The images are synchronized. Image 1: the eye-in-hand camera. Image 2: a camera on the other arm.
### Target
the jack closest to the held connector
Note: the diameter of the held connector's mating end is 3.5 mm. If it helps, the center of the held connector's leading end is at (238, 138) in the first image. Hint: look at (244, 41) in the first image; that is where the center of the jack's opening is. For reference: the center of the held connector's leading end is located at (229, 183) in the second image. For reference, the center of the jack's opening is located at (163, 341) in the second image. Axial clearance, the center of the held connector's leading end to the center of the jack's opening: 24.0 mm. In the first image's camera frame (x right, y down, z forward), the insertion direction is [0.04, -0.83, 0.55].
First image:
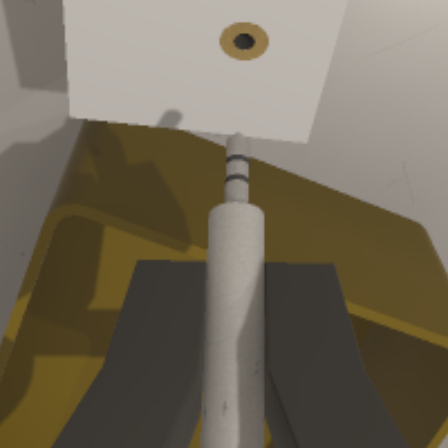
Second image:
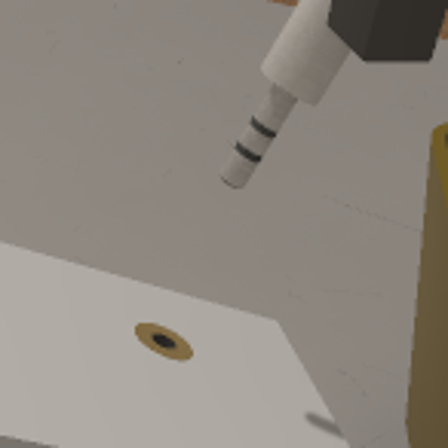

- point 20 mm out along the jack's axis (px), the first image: (240, 128)
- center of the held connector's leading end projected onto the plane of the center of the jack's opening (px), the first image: (243, 32)
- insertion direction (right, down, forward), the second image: [-0.47, 0.74, 0.49]
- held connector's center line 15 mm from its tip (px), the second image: (293, 78)
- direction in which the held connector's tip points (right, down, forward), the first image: [0.02, -0.89, 0.45]
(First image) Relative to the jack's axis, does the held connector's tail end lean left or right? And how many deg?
1.3° right
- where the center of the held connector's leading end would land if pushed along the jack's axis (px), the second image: (151, 339)
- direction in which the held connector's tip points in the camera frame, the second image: [-0.54, 0.74, 0.40]
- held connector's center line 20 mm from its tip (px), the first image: (235, 252)
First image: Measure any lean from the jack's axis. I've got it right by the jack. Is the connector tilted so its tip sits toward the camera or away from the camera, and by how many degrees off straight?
Tip toward the camera, 6.4°
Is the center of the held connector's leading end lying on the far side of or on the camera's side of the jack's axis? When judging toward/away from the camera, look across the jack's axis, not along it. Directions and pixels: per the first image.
camera's side
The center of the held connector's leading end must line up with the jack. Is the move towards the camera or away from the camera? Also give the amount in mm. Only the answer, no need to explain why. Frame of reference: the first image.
2 mm away
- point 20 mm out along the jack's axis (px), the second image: (228, 213)
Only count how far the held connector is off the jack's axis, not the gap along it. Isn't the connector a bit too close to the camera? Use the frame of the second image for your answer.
Yes
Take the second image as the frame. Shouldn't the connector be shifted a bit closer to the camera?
No
